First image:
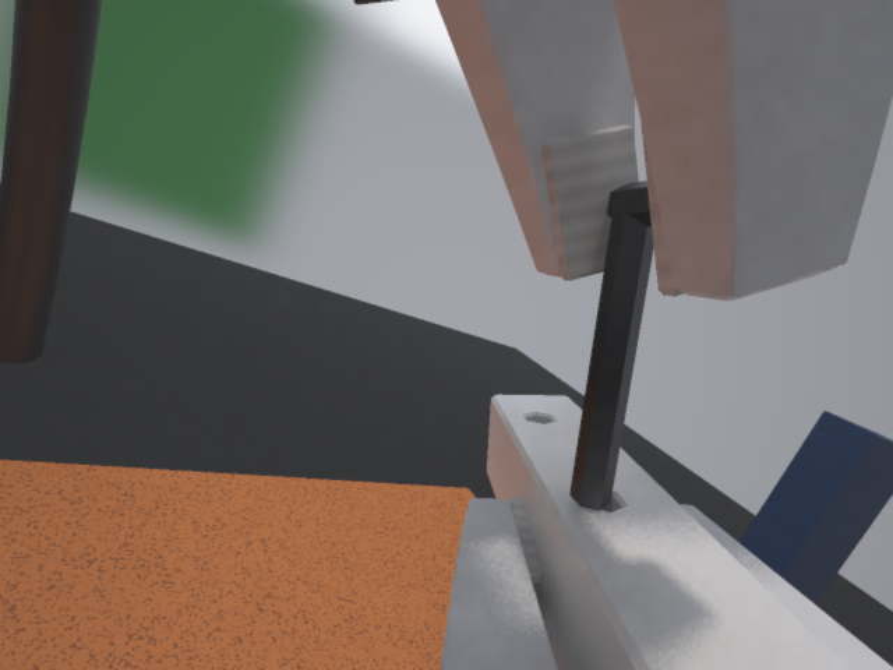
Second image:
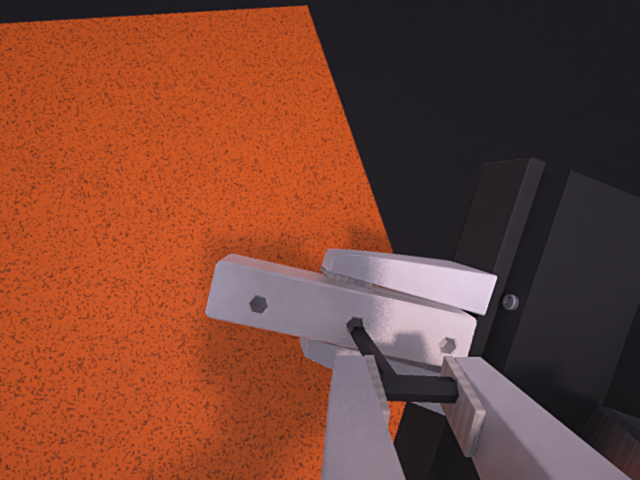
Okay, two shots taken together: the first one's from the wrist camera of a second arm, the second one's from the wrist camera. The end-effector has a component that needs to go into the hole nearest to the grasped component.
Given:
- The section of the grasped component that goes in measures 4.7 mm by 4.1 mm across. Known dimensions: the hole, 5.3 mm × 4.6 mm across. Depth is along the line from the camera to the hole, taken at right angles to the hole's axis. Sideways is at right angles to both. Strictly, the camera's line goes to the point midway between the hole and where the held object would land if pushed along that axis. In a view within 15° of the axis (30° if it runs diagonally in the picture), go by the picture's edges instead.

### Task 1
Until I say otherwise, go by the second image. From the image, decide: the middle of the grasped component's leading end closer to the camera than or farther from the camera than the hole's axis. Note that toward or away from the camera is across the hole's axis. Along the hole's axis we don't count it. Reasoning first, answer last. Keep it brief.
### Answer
The second image: tip at [358, 333], hole at [355, 326]
The first image: tip at [589, 501], hole at [600, 498]
Let g be the gap along the axis, d the offset away from the second image's camera, and s the offset to the right in the second image
s ≈ -0.3 mm
In the second image it looks 2.0 mm out along the axis: 0.36 g + 0.93 d = 2.0
In the first image it looks -0.6 mm out along the axis: 0.89 g - 0.4 d - 0.2 s = -0.6
Solving: g = 0.2 mm, d = 2.1 mm
Final answer: Farther
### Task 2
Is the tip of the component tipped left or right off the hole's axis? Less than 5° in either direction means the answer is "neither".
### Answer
neither
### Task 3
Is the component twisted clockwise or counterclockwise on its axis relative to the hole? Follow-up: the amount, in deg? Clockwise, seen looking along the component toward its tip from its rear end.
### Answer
9° counterclockwise
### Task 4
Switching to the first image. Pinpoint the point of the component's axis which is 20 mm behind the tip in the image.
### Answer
[616, 336]
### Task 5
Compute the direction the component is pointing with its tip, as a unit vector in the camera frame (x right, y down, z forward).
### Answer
[-0.10, 0.98, 0.18]
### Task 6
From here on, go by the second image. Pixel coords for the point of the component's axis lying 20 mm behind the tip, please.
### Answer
[374, 359]
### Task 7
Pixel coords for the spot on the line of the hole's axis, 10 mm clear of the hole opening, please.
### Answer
[362, 339]
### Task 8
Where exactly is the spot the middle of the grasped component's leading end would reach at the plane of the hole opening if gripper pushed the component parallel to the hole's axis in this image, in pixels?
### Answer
[357, 333]
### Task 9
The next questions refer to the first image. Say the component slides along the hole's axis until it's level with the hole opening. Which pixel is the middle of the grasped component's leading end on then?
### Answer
[589, 503]
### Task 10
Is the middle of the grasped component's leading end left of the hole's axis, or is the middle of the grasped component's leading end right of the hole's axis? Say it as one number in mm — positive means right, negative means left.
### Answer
-1.2
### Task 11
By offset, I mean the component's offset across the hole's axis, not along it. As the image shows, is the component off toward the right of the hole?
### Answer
No
